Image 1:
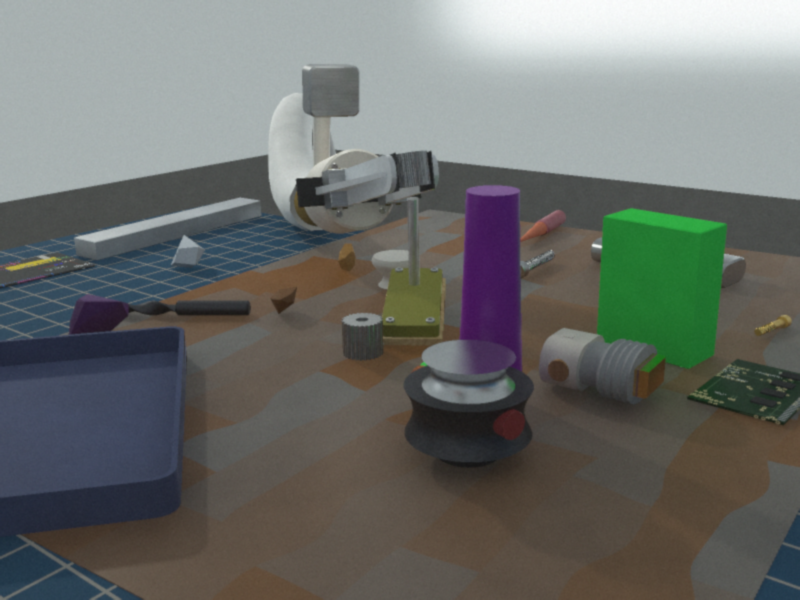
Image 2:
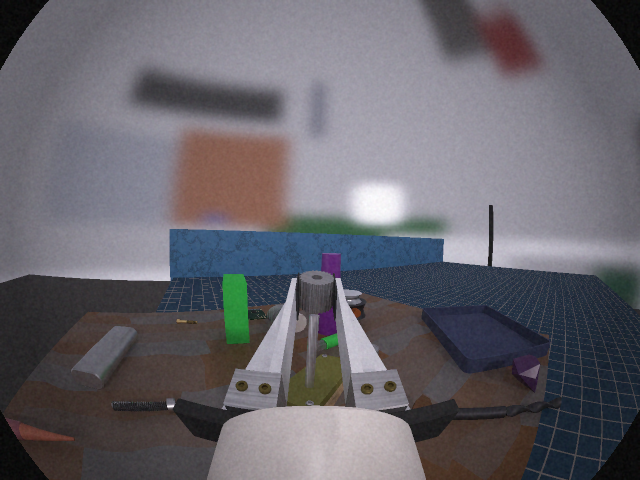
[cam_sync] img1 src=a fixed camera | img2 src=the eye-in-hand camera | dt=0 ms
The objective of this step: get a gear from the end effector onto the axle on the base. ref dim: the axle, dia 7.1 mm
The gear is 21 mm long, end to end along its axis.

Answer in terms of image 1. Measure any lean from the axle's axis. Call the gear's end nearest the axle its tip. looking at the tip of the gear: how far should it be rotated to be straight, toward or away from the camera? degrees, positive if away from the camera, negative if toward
+18°

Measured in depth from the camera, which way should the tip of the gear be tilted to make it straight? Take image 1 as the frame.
Away from the camera

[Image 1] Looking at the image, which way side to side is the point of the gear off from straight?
Right

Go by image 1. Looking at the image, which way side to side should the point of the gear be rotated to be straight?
Left
